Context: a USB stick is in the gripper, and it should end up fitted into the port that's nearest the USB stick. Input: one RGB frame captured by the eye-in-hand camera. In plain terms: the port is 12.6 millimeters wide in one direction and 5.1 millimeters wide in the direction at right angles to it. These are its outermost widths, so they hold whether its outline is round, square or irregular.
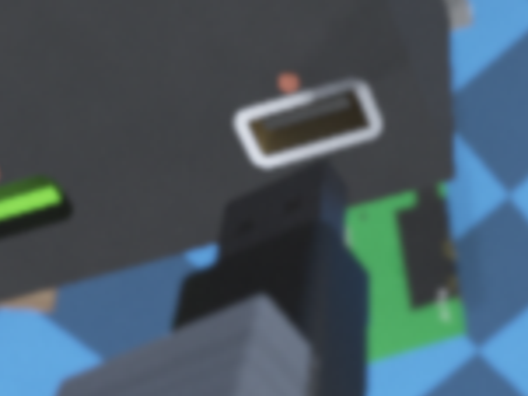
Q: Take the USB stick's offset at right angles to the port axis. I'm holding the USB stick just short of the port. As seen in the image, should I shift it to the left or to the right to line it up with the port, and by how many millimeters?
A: To the right, 1 mm
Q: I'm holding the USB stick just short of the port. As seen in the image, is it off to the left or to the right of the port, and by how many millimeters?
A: To the left, 1 mm
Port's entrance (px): [308, 123]
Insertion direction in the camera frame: [0.03, -0.56, 0.83]
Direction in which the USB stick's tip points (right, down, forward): [0.00, -0.61, 0.79]
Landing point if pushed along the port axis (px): [296, 142]
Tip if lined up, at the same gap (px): [299, 175]
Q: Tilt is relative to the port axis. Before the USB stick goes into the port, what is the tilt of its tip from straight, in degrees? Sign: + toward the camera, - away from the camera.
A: +2.9°
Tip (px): [286, 195]
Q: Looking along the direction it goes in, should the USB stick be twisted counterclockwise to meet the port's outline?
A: No.
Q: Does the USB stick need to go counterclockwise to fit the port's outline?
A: No
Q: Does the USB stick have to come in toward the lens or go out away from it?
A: in
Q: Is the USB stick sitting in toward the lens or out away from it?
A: out
